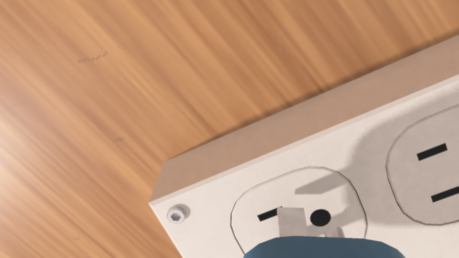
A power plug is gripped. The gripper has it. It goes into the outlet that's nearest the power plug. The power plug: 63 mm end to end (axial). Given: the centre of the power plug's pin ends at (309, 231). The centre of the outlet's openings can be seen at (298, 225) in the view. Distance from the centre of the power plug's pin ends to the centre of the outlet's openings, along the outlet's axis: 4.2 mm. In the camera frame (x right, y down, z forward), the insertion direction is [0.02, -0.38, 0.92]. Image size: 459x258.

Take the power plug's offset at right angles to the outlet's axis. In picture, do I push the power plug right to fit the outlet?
No
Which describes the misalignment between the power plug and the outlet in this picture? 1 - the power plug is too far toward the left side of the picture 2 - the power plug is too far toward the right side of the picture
2
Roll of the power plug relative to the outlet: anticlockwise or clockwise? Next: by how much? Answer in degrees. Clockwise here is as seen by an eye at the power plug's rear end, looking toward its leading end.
clockwise, 25°
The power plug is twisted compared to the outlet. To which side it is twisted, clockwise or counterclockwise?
Clockwise
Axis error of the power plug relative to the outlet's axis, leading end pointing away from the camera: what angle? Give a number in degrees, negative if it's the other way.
0
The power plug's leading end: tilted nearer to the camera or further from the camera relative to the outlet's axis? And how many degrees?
0°
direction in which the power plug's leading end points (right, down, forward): [0.06, -0.40, 0.92]
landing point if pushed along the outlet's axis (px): (306, 221)
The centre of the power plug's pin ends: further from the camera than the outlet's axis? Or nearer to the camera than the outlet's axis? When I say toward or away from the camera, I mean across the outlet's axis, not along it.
nearer
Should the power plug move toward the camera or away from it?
away
